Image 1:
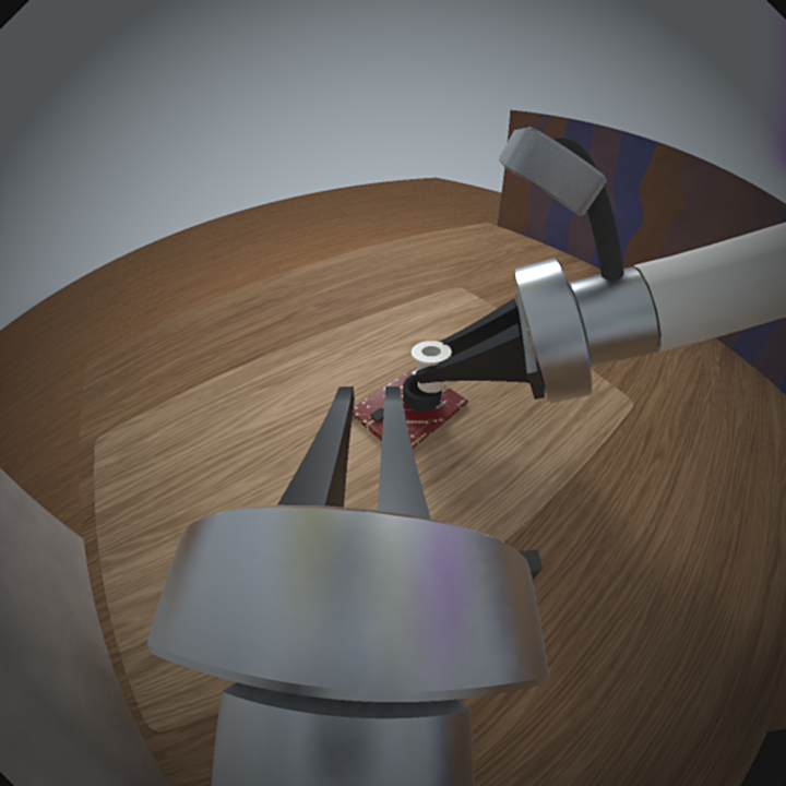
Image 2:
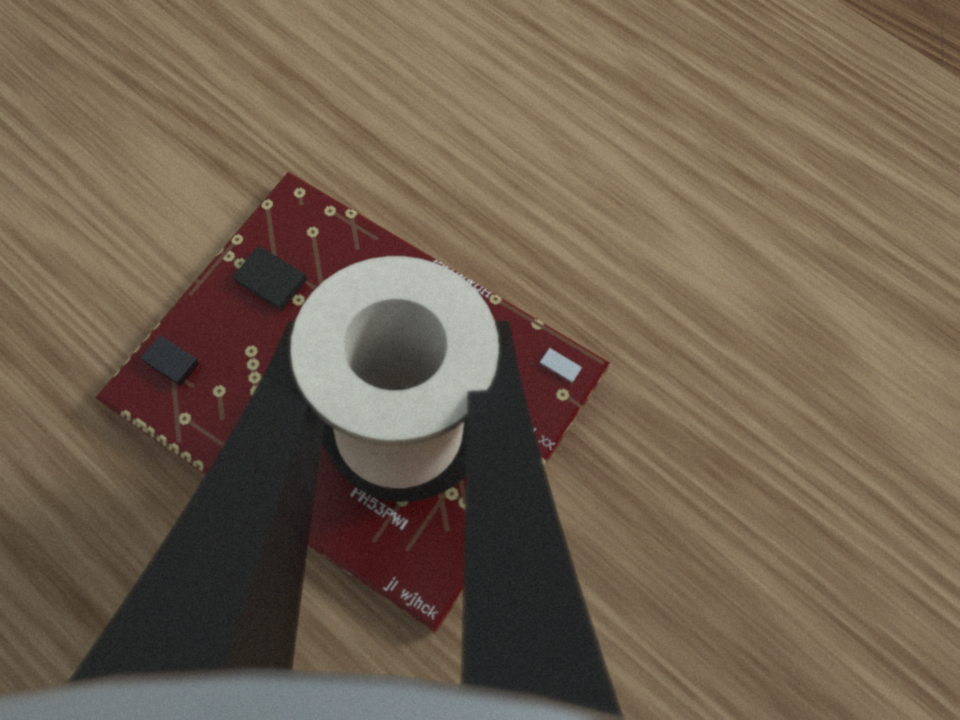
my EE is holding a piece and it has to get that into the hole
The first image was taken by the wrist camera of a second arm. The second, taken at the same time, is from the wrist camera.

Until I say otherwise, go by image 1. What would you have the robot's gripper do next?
Swing the piece's rear end 5 degrees right and 4 degrees toward the camera, pivoting on its bottom. Shift the piece 6.0 mm left. Then push it straight in.
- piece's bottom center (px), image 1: (431, 383)
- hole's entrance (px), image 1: (422, 386)
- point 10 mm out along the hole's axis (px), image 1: (423, 375)
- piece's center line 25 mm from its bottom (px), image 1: (431, 353)
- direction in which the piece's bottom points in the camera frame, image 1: [0.07, 0.75, 0.65]
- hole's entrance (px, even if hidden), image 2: (400, 396)
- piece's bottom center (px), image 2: (399, 427)
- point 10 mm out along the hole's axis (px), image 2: (395, 373)
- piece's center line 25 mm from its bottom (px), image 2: (395, 350)
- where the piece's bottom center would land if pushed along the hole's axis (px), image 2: (400, 433)
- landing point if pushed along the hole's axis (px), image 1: (431, 387)
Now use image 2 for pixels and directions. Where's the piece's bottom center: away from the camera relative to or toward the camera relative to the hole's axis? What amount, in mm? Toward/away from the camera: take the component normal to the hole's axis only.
toward, 5.8 mm
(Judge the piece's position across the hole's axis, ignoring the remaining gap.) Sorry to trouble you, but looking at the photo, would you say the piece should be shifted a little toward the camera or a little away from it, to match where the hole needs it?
away
